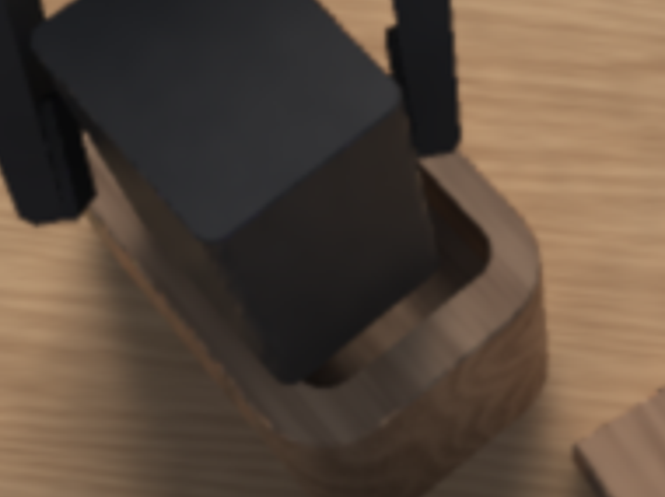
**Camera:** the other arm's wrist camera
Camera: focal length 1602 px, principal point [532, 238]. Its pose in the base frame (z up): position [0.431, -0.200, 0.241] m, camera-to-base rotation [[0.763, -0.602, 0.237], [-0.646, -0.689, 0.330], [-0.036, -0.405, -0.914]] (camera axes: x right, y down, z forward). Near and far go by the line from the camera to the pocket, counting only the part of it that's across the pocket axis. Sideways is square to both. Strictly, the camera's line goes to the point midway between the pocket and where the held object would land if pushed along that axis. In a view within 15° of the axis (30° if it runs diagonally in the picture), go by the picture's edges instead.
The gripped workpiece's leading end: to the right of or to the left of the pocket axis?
Left
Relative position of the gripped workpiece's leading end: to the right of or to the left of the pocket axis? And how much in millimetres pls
5.2 mm left
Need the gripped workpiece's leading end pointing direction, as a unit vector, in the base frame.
[0.00, 0.00, -1.00]
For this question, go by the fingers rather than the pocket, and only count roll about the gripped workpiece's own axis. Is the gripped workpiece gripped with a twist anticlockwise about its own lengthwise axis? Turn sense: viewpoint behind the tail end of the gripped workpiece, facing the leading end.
Yes
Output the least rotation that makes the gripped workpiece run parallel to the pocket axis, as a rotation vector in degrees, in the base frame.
[0, 0, 0]
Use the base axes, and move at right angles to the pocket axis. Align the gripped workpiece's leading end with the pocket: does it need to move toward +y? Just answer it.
No
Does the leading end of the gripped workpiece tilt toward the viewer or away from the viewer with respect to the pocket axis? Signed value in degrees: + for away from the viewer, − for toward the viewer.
0
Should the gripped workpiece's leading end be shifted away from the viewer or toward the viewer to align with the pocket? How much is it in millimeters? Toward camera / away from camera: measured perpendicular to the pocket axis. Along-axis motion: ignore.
0.0 mm
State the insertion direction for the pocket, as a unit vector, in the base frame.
[0.00, 0.00, -1.00]
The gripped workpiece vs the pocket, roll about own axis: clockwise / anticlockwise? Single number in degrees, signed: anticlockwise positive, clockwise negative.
1
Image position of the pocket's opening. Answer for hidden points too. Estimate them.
[323, 224]
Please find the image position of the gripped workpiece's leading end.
[287, 237]
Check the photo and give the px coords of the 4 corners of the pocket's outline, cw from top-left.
[144, 194], [327, 61], [506, 255], [318, 403]
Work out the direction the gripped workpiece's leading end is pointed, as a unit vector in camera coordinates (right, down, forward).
[0.04, 0.40, 0.91]
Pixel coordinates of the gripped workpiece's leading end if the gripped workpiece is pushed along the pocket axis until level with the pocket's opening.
[287, 238]
